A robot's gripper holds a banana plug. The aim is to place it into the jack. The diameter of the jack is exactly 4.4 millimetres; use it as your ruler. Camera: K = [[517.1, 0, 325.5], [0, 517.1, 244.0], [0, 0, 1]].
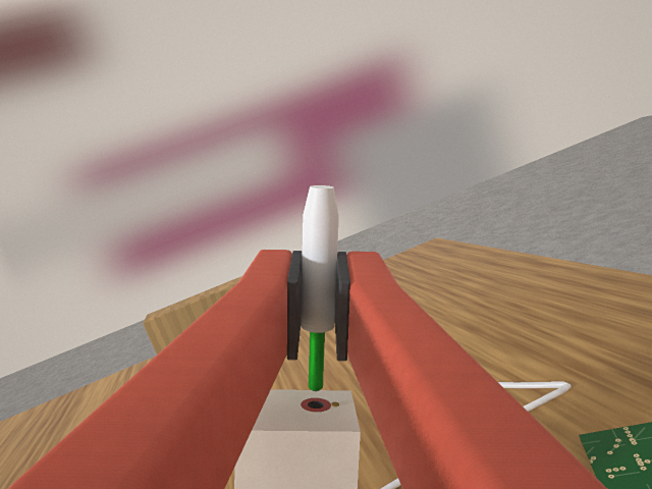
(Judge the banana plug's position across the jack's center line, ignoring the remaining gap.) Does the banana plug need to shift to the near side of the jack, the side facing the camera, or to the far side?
near

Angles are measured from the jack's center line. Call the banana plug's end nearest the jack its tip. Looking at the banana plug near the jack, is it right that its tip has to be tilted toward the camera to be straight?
Yes

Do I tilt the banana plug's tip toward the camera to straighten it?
Yes.
